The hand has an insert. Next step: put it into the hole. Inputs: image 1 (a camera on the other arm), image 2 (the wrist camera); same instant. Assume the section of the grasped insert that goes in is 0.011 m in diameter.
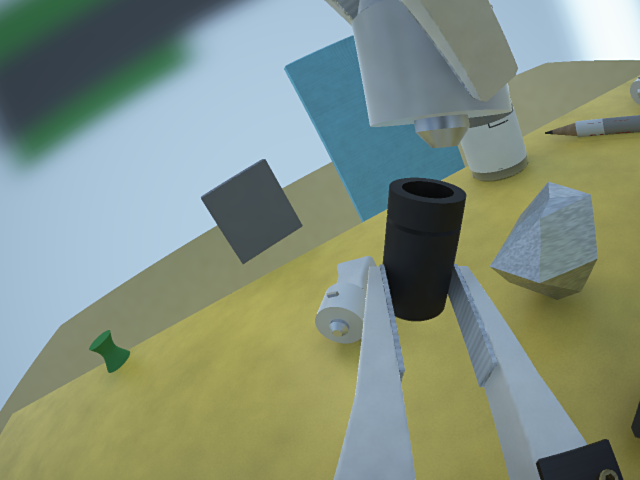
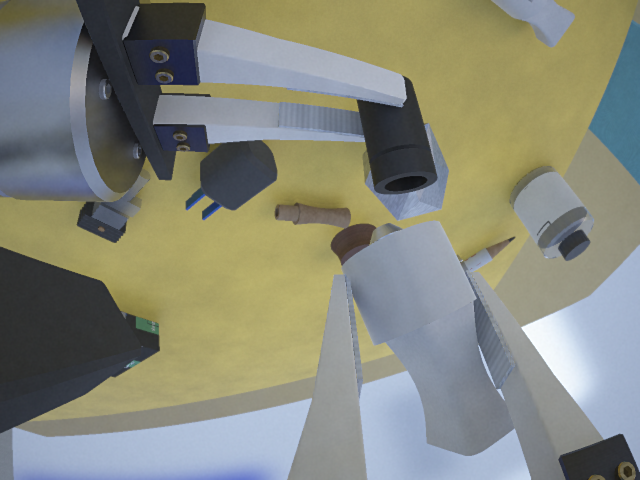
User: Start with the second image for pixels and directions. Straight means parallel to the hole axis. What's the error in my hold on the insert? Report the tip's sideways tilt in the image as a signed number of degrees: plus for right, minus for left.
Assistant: -16°

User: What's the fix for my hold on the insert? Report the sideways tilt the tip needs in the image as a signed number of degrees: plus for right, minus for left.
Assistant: 16°

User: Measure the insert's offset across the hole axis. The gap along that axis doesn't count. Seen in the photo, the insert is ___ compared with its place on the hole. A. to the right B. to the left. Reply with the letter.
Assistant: B

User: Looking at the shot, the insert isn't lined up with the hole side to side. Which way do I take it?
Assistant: Right

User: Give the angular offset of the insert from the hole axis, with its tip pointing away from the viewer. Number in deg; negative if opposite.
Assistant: 3

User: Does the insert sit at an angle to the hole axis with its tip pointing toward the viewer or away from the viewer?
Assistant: away

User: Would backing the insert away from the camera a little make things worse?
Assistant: No

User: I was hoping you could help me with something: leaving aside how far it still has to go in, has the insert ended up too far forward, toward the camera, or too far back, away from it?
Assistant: forward
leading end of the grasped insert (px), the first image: (445, 146)
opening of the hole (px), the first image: (428, 189)
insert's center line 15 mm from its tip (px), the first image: (433, 73)
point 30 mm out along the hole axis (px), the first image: (438, 60)
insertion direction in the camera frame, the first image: [0.00, 0.88, 0.48]
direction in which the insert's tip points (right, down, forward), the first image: [0.17, 0.95, 0.27]
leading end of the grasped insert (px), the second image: (382, 228)
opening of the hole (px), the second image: (406, 183)
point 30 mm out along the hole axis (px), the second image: (425, 288)
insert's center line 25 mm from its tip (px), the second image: (422, 314)
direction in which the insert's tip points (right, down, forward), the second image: [-0.38, -0.89, 0.26]
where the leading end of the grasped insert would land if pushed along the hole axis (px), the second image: (374, 184)
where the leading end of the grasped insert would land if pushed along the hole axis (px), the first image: (438, 204)

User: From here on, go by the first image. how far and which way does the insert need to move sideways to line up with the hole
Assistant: 2.7 mm left

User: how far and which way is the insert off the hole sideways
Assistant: 2.7 mm right
